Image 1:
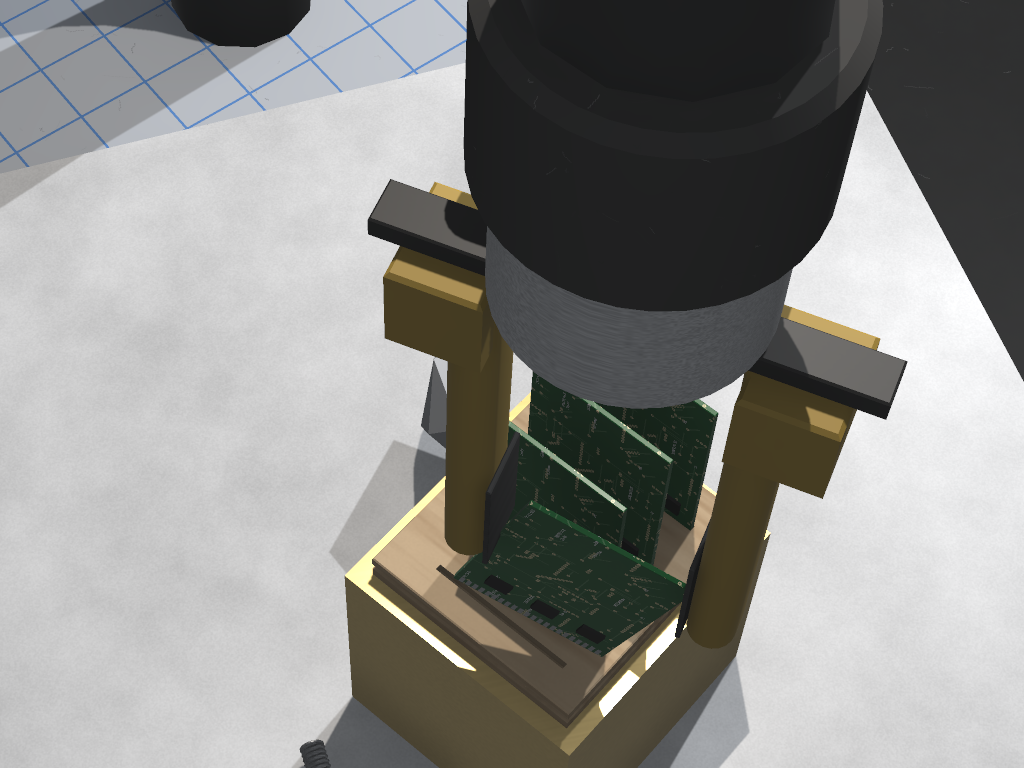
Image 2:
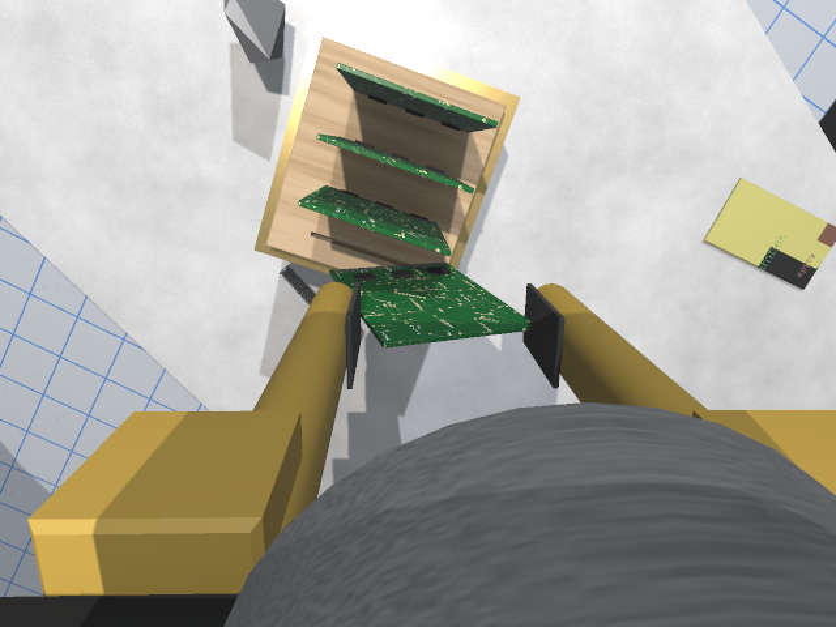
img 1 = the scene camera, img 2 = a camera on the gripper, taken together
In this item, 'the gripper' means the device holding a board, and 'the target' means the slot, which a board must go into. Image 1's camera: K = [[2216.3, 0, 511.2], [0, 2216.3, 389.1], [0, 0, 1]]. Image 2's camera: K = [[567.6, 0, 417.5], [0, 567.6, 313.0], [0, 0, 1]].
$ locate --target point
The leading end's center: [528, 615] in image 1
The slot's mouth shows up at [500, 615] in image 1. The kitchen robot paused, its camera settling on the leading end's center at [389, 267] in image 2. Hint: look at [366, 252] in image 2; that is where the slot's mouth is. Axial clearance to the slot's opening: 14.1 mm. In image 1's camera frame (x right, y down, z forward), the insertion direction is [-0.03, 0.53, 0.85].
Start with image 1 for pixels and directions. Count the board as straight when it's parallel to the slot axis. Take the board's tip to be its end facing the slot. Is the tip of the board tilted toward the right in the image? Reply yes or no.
no

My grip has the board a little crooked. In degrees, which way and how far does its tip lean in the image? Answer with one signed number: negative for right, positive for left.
16°

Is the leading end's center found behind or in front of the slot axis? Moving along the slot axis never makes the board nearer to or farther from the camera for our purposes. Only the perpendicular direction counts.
In front

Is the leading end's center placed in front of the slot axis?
Yes

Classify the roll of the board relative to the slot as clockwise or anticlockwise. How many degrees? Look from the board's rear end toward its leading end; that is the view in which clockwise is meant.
Anticlockwise, 18°

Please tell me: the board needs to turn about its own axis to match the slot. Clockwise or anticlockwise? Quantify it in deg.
Clockwise, 18°

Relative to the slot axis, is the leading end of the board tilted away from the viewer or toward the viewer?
Away

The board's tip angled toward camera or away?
away
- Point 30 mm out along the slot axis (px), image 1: [504, 566]
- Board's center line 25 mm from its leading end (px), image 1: [557, 592]
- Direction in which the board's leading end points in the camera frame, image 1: [-0.29, 0.33, 0.90]
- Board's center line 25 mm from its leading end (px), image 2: [411, 287]
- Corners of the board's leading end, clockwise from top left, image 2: [330, 269], [444, 261], [444, 265], [330, 274]
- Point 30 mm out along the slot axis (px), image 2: [362, 267]
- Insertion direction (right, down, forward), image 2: [-0.04, -0.28, 0.96]
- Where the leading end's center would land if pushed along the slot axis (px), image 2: [389, 260]
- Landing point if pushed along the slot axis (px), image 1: [526, 637]

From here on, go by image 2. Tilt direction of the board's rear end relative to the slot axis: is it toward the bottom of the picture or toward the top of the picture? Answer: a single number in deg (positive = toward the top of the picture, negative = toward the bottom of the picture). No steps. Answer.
-5

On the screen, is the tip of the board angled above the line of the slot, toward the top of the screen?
Yes
